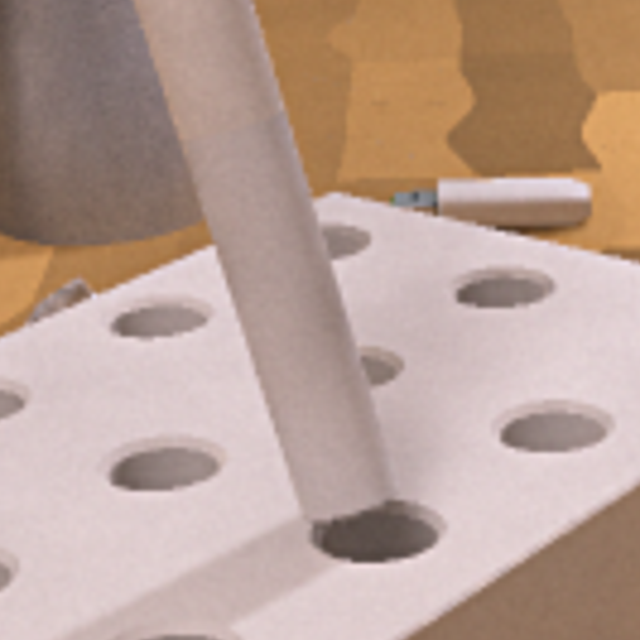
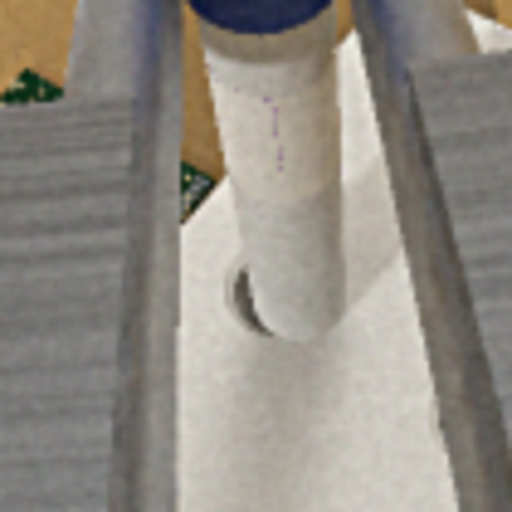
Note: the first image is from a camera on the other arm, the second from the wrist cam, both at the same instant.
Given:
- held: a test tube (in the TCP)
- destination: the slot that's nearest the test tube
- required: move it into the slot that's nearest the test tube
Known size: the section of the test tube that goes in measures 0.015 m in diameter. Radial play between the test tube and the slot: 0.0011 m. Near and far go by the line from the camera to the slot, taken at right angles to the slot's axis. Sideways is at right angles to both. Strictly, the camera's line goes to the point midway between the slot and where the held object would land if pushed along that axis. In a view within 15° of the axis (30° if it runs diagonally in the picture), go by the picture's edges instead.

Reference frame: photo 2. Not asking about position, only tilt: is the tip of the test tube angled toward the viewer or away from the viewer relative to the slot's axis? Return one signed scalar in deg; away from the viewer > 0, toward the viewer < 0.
13.2

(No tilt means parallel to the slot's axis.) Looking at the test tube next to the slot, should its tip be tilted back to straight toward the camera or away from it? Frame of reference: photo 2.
Its tip should be tilted back toward the camera.

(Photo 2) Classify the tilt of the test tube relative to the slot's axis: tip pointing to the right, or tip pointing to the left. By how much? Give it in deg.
7.0° left

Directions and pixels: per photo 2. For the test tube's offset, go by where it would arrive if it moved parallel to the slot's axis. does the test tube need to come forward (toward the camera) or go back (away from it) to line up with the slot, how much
back, 6.0 mm

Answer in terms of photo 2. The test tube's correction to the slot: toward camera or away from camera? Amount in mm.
Away from camera, 6.0 mm.
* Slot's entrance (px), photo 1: [378, 530]
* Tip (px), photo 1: [352, 506]
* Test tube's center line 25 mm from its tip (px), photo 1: [301, 343]
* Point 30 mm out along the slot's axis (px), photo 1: [359, 338]
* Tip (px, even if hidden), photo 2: [299, 299]
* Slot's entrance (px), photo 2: [281, 281]
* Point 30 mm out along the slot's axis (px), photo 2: [230, 185]
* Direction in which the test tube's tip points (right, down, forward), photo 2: [0.10, 0.56, 0.82]
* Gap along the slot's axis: 1.9 mm
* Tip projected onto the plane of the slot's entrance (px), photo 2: [302, 304]
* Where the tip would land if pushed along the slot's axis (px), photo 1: [353, 517]

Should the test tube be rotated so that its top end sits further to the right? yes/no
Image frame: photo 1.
yes

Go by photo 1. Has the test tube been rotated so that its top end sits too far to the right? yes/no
no
